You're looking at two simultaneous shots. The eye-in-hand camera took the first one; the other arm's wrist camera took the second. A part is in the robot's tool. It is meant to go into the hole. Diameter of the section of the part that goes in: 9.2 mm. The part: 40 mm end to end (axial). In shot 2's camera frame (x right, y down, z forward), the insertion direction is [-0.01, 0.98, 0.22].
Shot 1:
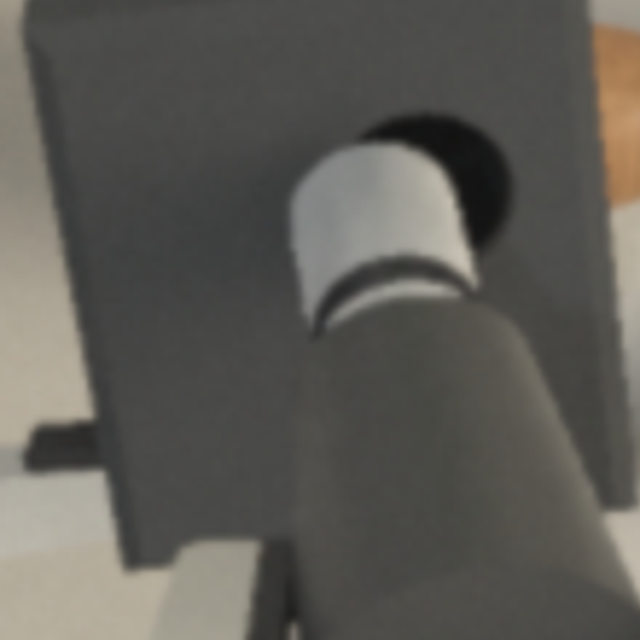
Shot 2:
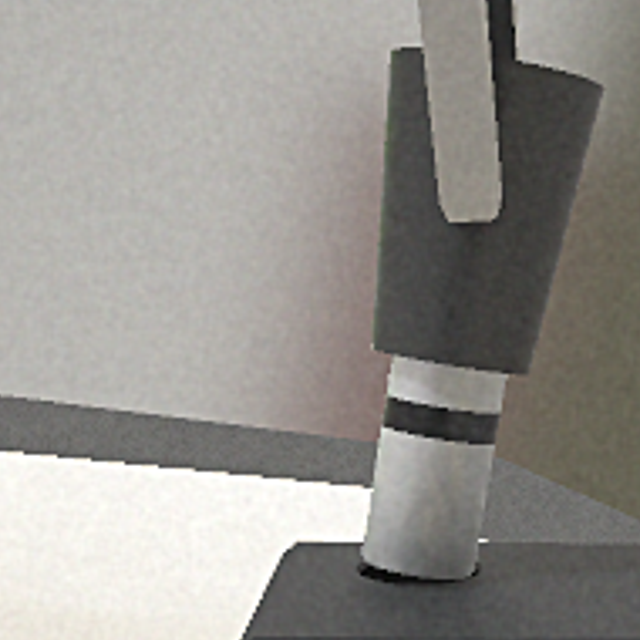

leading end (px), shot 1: (370, 209)
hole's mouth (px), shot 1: (423, 196)
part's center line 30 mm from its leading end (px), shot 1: (452, 563)
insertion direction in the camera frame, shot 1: [-0.06, -0.41, 0.91]
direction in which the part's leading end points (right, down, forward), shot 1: [-0.16, -0.54, 0.83]
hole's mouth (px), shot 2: (419, 568)
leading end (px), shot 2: (417, 566)
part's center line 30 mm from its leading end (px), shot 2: (477, 195)
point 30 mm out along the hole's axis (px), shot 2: (419, 200)
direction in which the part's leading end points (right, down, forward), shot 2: [-0.16, 0.98, 0.13]
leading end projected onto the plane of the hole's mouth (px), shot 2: (417, 577)
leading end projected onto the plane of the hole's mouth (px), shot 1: (370, 201)

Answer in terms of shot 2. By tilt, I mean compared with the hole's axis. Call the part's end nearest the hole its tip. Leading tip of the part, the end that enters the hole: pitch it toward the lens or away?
Away

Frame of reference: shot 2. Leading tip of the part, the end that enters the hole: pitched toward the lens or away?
Toward the lens

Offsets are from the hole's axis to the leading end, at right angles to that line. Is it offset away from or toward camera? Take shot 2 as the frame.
Toward

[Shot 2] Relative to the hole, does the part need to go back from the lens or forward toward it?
Back from the lens, 3 mm.

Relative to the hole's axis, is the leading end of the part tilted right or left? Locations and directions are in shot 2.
left

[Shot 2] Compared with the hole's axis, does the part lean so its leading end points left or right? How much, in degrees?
left, 9 degrees

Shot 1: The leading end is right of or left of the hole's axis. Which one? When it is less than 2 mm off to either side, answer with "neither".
left

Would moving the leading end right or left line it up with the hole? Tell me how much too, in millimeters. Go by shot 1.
right, 3 mm
